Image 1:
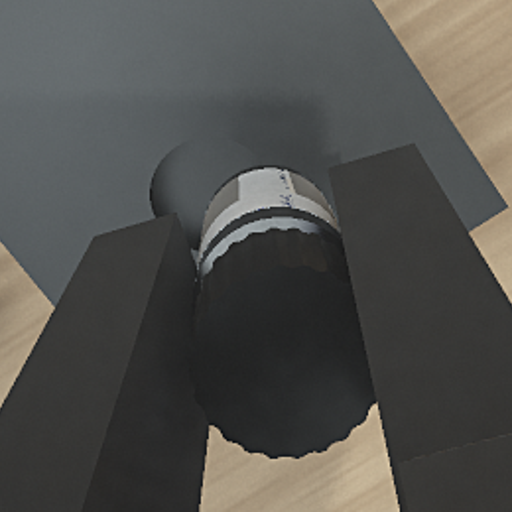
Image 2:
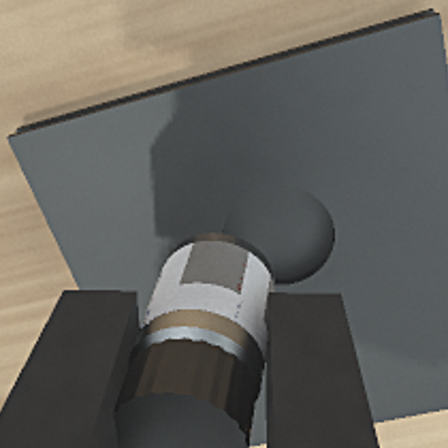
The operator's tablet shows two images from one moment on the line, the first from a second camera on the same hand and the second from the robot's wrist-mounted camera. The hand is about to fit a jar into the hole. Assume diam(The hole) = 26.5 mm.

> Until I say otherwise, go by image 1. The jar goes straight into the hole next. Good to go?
Not yet. Swing the jar's rear end 7° farther from the camera, pivoting on its leading end. Move the jar 11.7 mm left and 4.0 mm farther from the camera. Then push it straight in.
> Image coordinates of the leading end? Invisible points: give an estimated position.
[267, 224]
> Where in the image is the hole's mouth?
[211, 195]
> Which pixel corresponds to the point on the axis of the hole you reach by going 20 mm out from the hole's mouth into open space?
[202, 239]
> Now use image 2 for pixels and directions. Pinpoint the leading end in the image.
[220, 275]
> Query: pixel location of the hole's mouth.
[278, 237]
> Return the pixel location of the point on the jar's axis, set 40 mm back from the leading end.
[183, 420]
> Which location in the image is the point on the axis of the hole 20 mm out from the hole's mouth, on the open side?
[279, 280]
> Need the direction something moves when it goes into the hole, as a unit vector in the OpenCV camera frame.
[0.03, -0.48, 0.88]
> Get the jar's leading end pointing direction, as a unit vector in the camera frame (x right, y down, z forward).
[0.11, -0.56, 0.82]
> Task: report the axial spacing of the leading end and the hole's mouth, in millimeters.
20.1 mm
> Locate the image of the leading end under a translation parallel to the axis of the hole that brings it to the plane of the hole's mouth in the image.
[226, 232]
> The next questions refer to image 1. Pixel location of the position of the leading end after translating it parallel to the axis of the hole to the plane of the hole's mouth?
[266, 182]
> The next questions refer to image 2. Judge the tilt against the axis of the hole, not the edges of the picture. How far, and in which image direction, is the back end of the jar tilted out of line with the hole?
4° to the left
